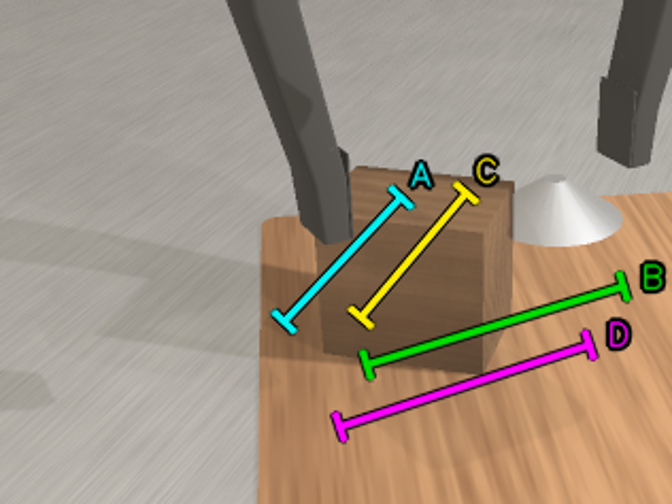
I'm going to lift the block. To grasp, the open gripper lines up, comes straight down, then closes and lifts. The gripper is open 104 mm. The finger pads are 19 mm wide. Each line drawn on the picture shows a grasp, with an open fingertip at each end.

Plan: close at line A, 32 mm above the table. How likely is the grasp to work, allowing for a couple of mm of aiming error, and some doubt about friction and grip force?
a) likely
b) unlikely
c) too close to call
a
